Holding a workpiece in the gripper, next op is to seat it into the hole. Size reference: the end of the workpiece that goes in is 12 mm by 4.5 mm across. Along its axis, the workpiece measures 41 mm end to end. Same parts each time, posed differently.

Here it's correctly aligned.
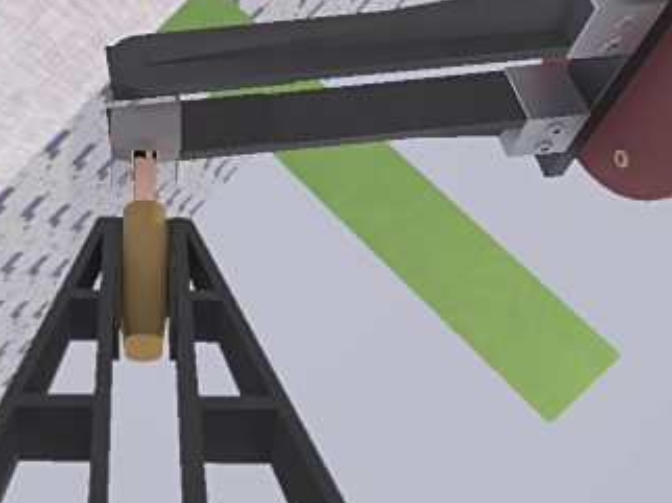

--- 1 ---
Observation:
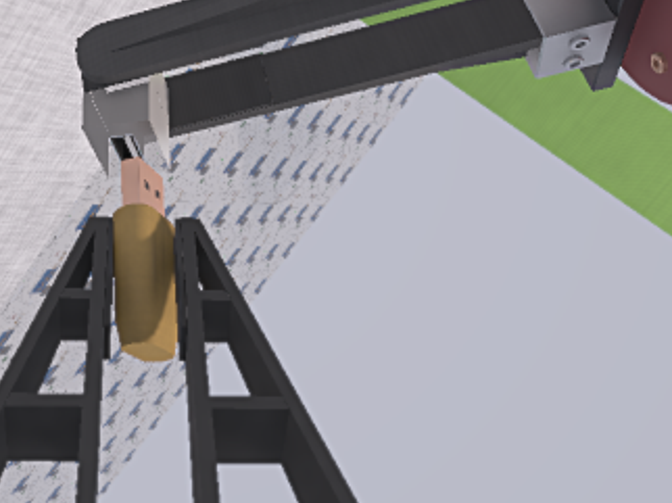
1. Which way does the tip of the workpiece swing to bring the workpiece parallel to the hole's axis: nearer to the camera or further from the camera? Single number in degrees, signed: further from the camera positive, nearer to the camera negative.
2
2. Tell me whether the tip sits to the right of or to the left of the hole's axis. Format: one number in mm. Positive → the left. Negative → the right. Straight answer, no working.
-3.3
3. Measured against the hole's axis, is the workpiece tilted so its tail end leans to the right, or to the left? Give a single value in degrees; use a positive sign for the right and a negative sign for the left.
1
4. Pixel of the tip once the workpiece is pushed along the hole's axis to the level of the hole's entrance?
(142, 145)
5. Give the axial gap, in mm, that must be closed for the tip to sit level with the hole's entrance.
6.2 mm

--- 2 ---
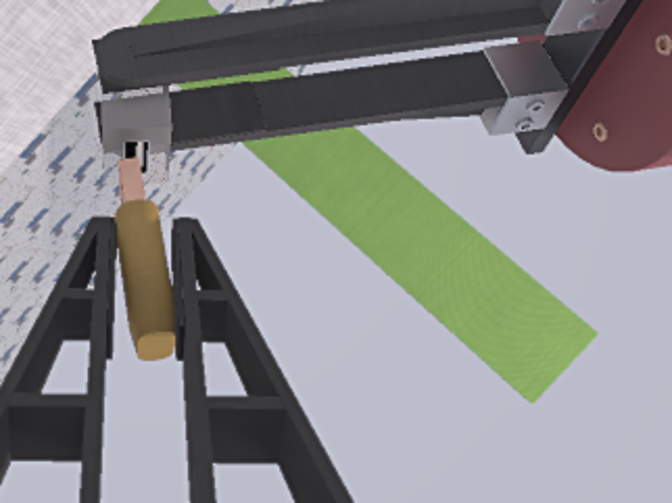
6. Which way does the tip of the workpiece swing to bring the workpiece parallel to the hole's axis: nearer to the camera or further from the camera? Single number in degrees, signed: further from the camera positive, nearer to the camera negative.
0
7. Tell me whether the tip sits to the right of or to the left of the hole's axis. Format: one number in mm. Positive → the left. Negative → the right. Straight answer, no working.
1.8
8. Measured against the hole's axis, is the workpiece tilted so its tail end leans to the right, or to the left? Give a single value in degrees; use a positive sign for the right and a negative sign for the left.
6
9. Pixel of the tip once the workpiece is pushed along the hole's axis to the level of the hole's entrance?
(127, 158)
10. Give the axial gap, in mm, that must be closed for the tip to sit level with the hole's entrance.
4.0 mm

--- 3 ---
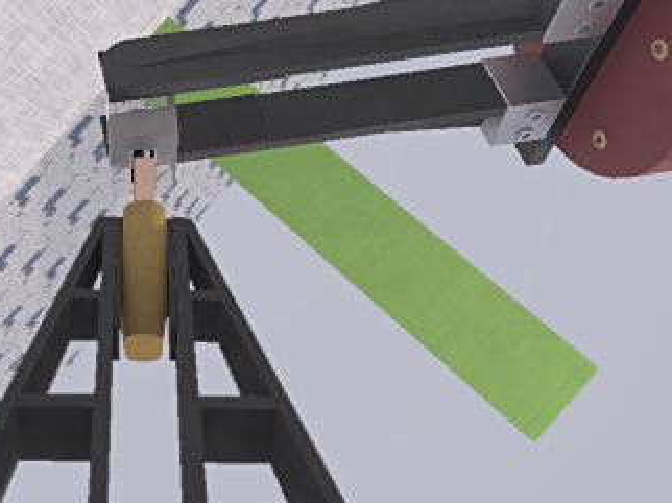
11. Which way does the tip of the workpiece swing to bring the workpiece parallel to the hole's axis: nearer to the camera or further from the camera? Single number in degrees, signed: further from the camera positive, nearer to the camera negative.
3
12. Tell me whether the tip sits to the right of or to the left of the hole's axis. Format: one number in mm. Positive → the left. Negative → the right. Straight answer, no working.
-0.2
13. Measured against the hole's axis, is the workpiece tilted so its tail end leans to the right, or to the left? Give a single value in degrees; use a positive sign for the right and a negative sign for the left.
-4
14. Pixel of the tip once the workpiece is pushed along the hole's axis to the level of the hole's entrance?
(143, 160)
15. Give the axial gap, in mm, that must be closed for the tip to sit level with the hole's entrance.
3.3 mm

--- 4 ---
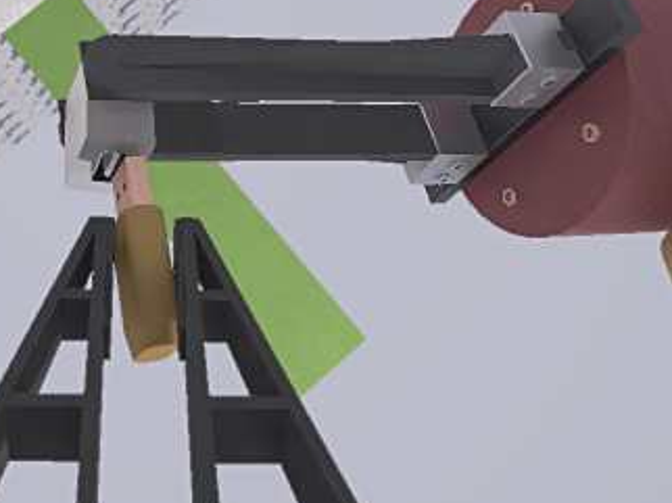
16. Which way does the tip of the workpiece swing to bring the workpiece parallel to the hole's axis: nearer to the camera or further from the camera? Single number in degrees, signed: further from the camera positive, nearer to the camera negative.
7
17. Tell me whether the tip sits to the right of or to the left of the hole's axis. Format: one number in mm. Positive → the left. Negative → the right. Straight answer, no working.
-4.3
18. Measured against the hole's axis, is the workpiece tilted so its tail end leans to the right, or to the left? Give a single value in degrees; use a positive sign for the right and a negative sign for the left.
6
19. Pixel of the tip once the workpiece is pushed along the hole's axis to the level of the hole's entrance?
(127, 164)
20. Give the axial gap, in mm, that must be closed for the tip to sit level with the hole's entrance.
0.9 mm

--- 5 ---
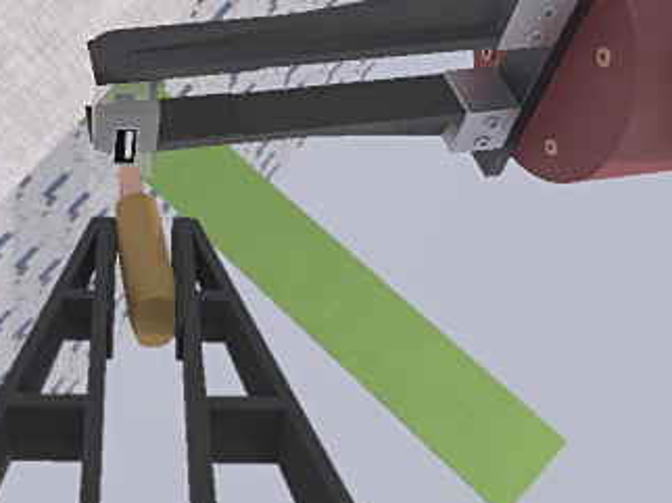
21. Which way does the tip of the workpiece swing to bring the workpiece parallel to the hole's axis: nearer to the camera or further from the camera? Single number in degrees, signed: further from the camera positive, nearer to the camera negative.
-11
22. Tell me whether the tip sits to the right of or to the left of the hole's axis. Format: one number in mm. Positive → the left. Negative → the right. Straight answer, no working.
-0.4
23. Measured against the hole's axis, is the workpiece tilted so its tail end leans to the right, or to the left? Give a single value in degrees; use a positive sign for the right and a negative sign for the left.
5
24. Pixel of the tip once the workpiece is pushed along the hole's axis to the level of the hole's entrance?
(126, 135)
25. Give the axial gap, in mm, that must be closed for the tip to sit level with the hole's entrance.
15.7 mm

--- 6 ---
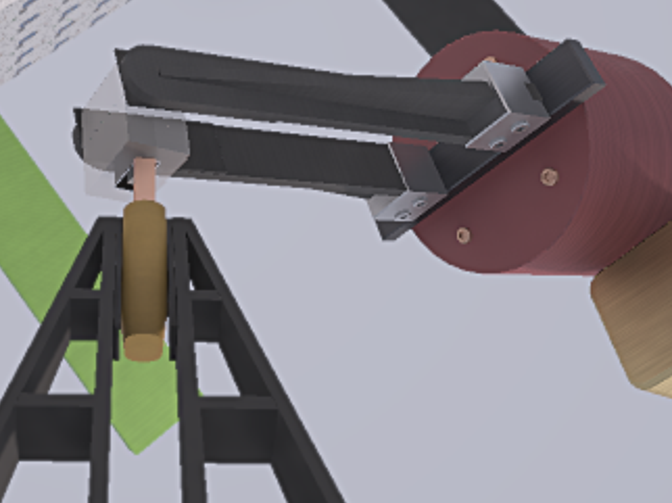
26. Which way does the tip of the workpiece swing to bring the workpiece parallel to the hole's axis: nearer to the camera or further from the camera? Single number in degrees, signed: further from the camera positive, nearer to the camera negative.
0
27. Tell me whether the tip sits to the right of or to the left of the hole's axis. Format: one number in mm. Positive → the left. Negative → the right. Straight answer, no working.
-1.8
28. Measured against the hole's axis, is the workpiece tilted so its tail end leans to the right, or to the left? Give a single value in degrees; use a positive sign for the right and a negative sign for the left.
-5
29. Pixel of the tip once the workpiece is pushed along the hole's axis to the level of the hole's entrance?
(144, 170)
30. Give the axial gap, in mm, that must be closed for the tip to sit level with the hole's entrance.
0.4 mm

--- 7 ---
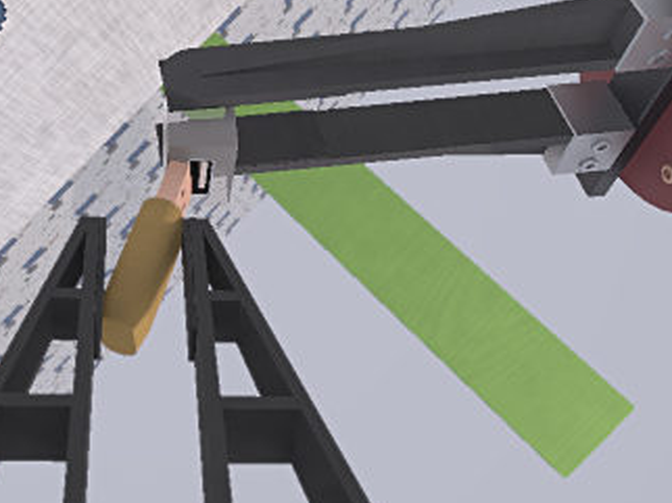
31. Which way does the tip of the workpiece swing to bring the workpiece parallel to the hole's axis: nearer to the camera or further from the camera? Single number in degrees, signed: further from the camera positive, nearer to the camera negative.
-2
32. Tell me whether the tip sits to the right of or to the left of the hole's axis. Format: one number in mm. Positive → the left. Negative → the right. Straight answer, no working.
4.0
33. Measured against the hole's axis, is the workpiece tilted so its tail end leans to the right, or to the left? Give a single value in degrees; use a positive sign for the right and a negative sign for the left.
-19
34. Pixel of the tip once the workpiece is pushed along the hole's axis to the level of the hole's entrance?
(181, 174)
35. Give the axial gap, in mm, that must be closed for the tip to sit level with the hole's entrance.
1.0 mm
